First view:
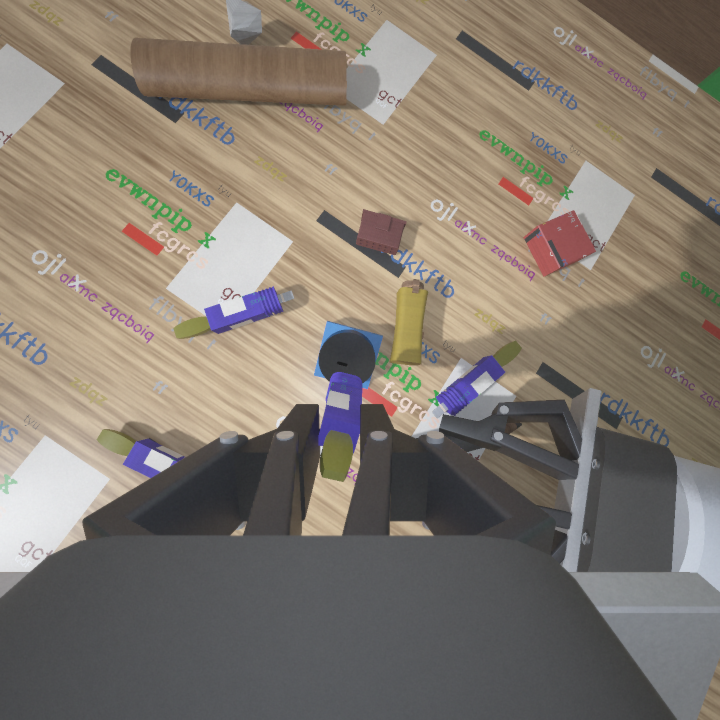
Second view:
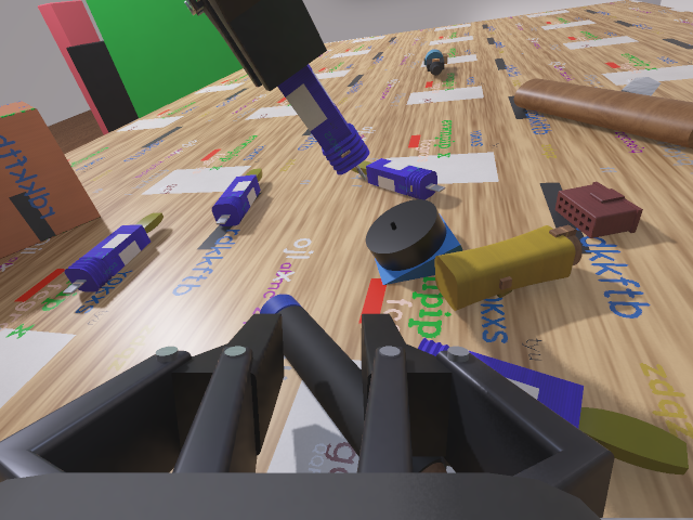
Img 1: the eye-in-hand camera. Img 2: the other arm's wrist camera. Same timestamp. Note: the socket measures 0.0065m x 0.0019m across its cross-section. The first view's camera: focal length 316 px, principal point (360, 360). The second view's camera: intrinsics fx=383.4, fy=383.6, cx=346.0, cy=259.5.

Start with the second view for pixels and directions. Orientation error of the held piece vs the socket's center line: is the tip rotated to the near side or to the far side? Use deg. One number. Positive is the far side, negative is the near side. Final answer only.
+0.8
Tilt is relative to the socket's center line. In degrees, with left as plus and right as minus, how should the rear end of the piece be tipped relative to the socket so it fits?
-3.3°
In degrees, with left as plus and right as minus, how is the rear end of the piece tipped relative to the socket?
+3.3°
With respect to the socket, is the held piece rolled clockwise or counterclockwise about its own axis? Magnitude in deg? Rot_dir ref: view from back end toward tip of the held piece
0.0°
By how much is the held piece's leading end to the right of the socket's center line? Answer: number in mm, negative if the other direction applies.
0.0
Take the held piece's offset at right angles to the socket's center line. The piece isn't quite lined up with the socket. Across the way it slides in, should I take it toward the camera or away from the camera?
away
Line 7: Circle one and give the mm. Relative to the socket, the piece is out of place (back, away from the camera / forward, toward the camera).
Forward, toward the camera, 3.6 mm
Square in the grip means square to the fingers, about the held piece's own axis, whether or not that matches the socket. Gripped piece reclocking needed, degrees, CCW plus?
+15.0°
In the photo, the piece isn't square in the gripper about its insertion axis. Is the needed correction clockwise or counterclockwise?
Counterclockwise
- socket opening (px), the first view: (342, 364)
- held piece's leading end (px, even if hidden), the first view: (345, 380)
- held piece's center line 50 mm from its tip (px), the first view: (339, 431)
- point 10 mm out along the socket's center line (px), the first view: (341, 368)
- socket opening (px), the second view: (393, 226)
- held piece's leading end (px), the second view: (364, 177)
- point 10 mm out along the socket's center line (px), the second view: (383, 209)
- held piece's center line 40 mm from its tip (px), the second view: (303, 89)
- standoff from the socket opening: 28.8 mm
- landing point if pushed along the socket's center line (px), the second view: (395, 229)
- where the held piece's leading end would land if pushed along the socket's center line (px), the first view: (348, 365)
